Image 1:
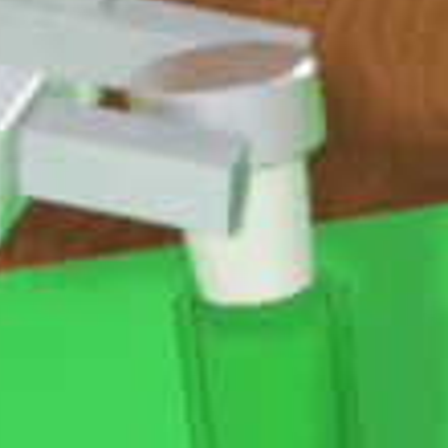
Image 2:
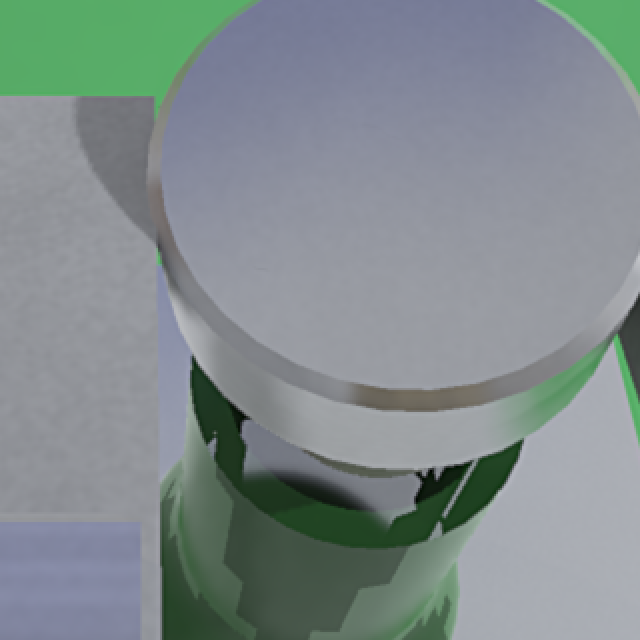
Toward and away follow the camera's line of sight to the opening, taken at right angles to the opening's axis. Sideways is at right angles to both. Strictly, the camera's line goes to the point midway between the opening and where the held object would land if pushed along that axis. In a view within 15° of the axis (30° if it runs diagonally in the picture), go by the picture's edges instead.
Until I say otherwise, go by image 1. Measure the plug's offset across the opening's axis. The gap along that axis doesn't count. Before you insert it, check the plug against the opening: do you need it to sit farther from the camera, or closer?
Farther
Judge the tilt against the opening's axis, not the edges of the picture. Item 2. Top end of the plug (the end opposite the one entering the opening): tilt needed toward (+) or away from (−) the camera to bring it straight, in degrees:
8°
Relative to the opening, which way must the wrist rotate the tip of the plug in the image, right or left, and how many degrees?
Left, 3 degrees
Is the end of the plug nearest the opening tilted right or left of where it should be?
right
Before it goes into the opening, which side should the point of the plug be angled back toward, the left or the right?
It should be angled back toward the left.
